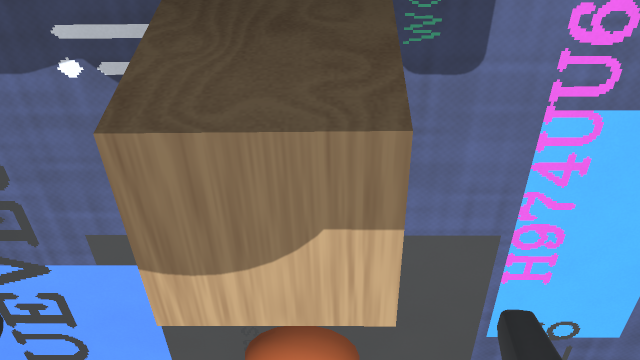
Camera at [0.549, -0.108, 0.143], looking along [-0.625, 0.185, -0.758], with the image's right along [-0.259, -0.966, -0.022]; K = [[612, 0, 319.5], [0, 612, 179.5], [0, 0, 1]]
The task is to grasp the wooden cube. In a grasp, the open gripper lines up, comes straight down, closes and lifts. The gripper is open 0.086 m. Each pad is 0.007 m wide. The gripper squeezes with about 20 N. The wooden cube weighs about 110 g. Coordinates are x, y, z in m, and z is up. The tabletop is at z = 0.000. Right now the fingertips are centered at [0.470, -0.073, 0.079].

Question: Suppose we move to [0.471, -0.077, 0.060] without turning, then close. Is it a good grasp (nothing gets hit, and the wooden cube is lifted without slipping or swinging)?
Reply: No

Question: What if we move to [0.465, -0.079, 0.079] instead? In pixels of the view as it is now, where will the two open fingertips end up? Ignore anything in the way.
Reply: [46, 323] and [535, 329]

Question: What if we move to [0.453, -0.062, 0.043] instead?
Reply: [65, 238] and [428, 241]
